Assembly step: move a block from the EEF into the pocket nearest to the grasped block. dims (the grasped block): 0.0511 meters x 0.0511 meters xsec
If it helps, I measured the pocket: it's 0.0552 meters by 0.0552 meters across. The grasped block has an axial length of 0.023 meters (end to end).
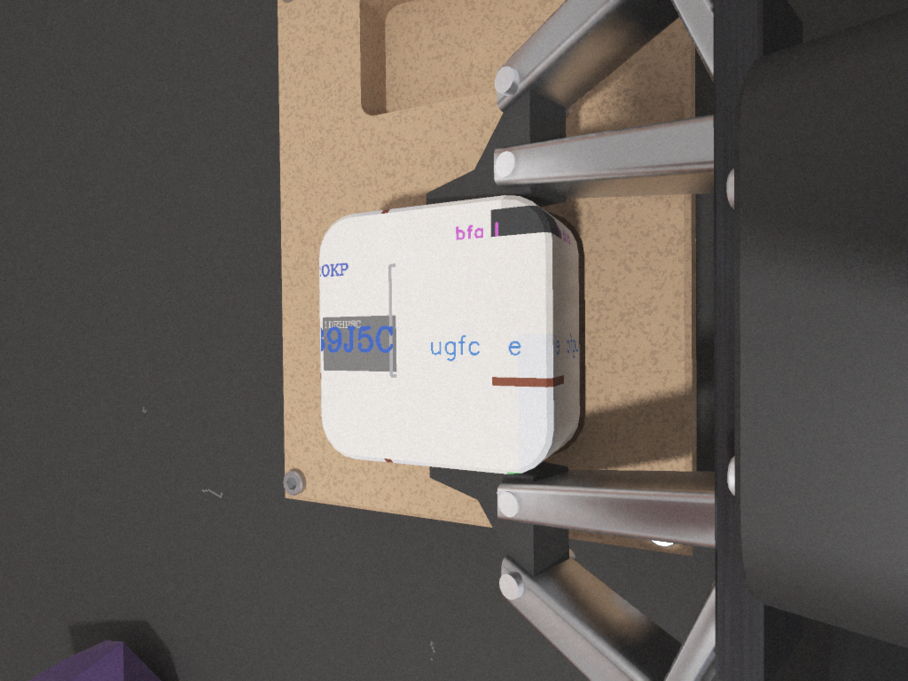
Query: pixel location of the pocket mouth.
(468, 335)
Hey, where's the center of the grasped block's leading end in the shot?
(470, 335)
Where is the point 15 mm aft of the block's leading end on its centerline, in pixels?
(441, 335)
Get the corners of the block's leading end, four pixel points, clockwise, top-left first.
(378, 238), (574, 219), (576, 449), (381, 434)
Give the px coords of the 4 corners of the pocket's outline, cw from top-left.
(369, 229), (584, 206), (586, 460), (372, 442)
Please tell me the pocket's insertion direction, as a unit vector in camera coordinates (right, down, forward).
[0.42, -0.02, 0.91]
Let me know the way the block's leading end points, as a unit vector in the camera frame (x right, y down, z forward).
[0.42, -0.02, 0.91]
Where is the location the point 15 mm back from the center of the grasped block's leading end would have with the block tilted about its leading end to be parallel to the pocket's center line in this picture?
(441, 335)
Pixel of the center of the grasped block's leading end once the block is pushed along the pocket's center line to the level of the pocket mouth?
(474, 335)
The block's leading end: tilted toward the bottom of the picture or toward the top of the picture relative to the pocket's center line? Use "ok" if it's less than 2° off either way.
ok
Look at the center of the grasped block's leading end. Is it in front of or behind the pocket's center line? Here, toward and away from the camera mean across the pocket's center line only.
in front
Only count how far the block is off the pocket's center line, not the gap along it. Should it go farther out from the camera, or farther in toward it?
Farther out from the camera, 1.6 mm.
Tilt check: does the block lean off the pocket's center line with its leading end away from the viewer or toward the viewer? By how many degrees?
0.0°
